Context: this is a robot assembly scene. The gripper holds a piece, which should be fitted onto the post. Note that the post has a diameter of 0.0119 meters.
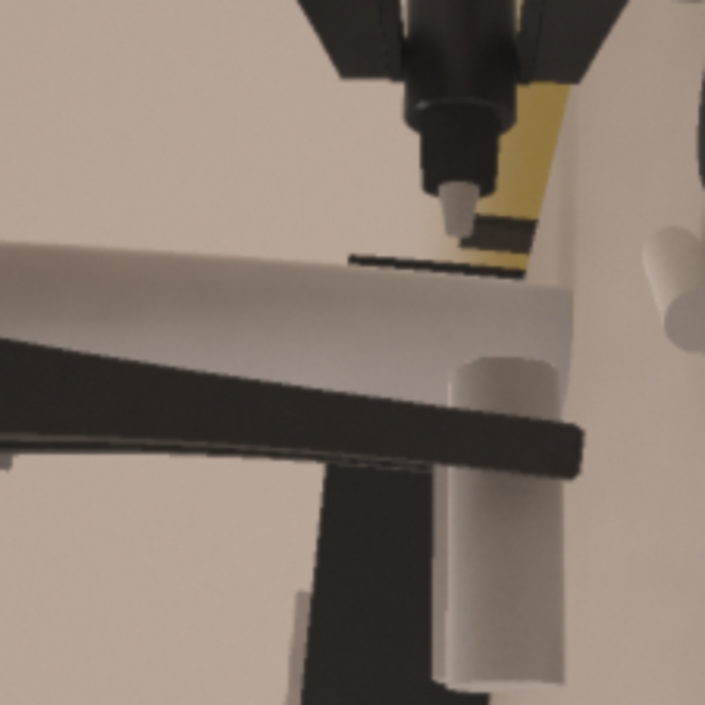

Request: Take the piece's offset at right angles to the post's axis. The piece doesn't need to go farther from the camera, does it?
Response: No, it doesn't.
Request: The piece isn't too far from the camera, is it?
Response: Yes, it is.
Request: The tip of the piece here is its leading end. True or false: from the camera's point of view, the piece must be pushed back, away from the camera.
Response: False
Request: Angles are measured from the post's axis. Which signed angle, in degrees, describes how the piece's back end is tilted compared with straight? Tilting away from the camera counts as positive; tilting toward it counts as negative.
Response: -12°
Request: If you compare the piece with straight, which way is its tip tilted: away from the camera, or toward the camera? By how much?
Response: Away from the camera, 12 degrees
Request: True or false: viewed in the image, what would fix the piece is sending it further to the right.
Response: False
